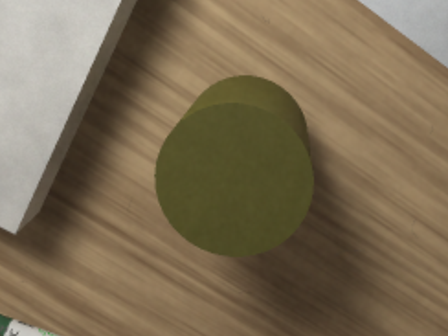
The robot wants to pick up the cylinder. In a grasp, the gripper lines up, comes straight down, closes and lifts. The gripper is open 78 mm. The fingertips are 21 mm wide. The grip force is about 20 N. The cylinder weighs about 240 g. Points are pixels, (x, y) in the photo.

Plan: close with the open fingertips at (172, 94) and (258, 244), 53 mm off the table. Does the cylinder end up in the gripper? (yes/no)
yes
